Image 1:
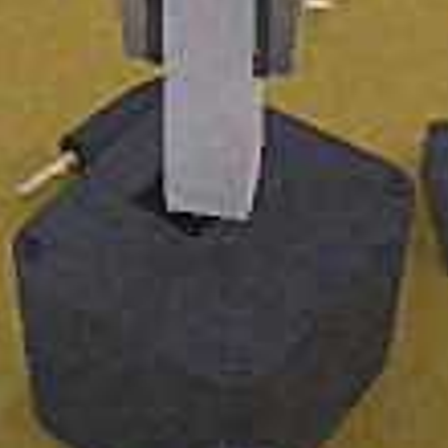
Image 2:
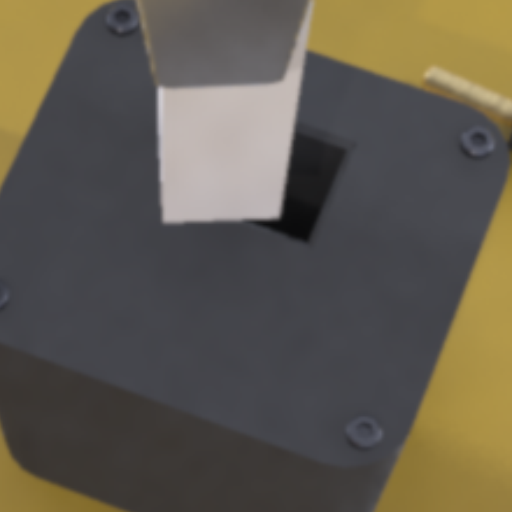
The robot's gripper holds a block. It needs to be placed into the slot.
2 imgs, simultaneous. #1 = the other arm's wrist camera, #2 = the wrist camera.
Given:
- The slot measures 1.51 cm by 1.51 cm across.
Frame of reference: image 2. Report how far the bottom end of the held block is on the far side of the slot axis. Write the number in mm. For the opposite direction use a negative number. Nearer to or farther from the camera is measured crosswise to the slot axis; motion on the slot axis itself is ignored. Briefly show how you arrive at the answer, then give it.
Image 2: tip at [217, 172], slot at [275, 173]
Image 1: tip at [214, 188], slot at [187, 193]
Let g be the gap along the axis, d the offset away from image 2's camera, and s the offset to the right in image 2
s ≈ -7.4 mm
In image 2 it looks -0.7 mm out along the axis: 0.54 g + 0.84 d + 0.03 s = -0.7
In image 1 it looks 4.6 mm across the axis (right is positive): -0.94 d + 0.34 s = 4.6
Solving: g = 10.9 mm, d = -7.6 mm
Answer: -7.6
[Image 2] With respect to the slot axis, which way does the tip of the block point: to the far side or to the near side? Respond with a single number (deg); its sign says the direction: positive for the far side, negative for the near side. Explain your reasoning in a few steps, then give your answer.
If it were straight, the block would be seen about 33° from end-on
It's seen about 33° from end-on
Its rear end leans 33 - 33 = 0°
Answer: 0
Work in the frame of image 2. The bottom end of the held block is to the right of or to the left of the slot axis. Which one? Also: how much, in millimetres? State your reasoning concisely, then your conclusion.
Tip at [217, 172], slot at [275, 173]
Gap along the axis ≈ 11.0 mm
Pushed straight in, it lands at [214, 219]
Its miss has a component of 55.7 px left
Scale that way ≈ 7.54 px/mm
Offset = 55.7 / 7.54 = 7.4 mm
Answer: left, 7.4 mm
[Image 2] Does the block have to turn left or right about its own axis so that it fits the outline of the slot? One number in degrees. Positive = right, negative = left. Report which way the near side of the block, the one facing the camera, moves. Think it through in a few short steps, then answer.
Across its tip, its midline runs from [166, 174] to [268, 170]
Matched to the slot, that would run from [170, 155] to [265, 189]
So it's rolled about 24° right
Answer: -24
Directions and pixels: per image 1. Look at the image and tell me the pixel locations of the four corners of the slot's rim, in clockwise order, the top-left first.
[130, 199], [179, 153], [244, 186], [196, 235]
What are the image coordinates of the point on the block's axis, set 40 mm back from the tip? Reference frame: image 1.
[217, 11]
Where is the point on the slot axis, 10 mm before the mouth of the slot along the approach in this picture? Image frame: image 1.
[187, 155]
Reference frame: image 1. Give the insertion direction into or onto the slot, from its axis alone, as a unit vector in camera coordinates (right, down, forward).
[0.03, 0.82, 0.58]
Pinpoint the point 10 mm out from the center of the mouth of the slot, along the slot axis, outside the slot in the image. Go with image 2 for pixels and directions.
[281, 128]
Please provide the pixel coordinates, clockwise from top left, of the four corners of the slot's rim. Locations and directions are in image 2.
[242, 108], [348, 145], [308, 240], [201, 201]
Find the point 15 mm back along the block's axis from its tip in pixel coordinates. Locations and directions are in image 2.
[223, 96]
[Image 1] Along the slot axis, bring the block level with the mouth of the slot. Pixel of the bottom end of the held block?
[213, 230]
